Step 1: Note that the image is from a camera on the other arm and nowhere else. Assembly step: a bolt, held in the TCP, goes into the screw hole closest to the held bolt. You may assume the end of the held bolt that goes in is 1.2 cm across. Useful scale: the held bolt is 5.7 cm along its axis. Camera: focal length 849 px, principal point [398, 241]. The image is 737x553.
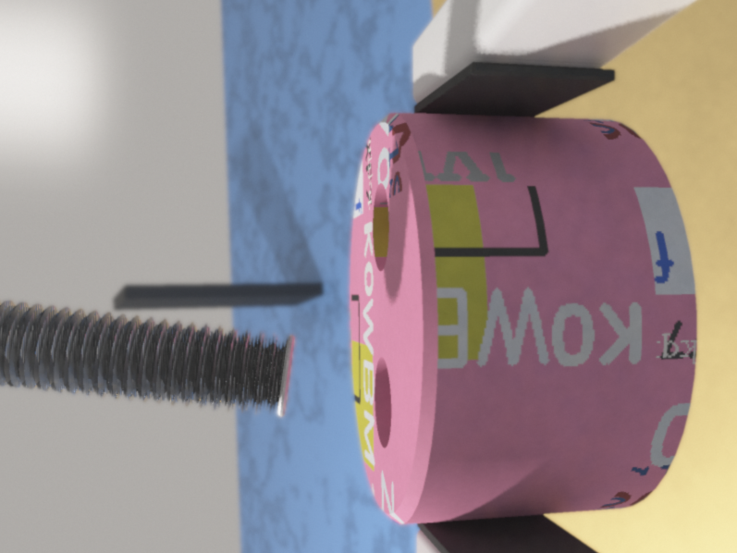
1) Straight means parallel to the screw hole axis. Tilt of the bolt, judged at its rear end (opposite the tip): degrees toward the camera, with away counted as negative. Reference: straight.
-5°
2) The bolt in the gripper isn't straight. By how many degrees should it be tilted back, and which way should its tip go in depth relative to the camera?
5°, tip away from the camera
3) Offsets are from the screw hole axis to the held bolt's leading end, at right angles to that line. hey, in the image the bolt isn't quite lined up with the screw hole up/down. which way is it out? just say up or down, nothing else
up
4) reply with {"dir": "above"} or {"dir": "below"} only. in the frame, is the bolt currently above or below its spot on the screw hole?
{"dir": "above"}
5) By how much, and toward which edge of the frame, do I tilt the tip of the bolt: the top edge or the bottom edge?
9° toward the top edge
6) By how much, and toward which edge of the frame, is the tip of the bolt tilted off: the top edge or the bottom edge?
9° toward the bottom edge
